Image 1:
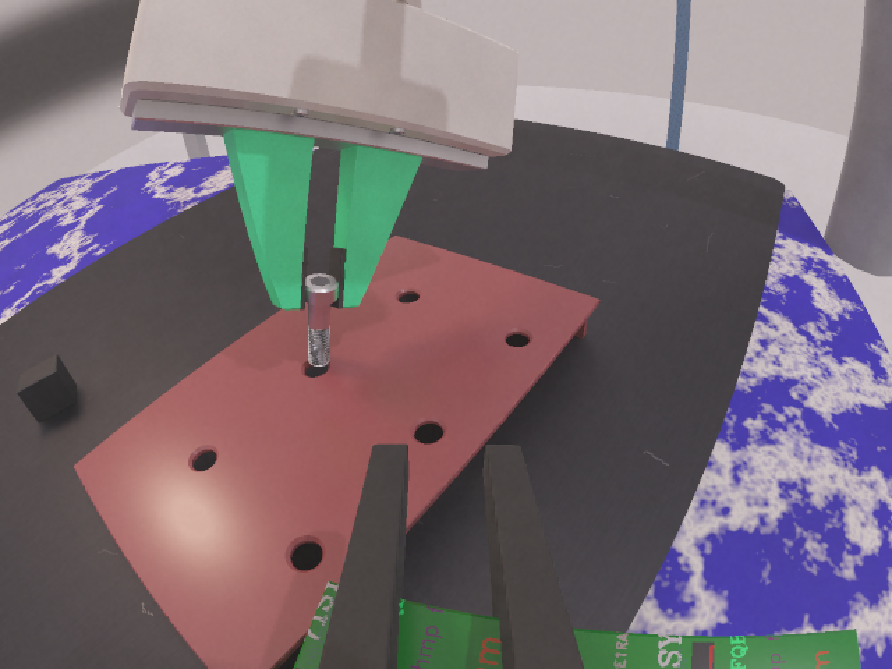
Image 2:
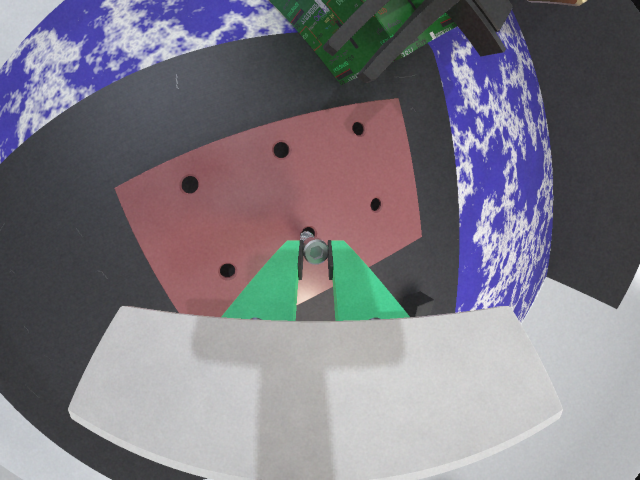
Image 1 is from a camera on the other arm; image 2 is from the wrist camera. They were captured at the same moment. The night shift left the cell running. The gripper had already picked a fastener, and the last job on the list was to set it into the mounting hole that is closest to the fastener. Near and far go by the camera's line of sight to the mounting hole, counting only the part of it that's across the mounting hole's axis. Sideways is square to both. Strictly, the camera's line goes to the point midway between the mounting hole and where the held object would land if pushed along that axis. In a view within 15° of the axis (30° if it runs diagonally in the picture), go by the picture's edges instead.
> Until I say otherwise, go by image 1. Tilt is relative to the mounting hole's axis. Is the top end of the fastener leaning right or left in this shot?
Right.

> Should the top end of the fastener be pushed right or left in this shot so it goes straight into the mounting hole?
Left.

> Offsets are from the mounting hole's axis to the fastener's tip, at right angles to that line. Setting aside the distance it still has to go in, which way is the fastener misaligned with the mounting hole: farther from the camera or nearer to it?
Farther
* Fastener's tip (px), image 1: (318, 360)
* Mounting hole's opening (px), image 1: (315, 366)
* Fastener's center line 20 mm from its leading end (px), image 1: (319, 314)
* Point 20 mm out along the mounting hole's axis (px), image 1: (301, 323)
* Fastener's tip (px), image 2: (306, 237)
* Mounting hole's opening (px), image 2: (308, 234)
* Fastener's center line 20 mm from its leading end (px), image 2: (312, 245)
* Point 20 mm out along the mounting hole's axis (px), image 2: (323, 244)
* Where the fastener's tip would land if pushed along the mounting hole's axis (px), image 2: (305, 237)
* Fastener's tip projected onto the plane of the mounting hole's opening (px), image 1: (319, 362)

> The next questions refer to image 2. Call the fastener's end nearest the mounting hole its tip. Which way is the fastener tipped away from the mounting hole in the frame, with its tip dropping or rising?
dropping

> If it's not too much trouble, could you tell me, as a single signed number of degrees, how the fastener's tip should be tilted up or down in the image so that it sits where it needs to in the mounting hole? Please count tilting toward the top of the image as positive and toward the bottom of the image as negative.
+4°
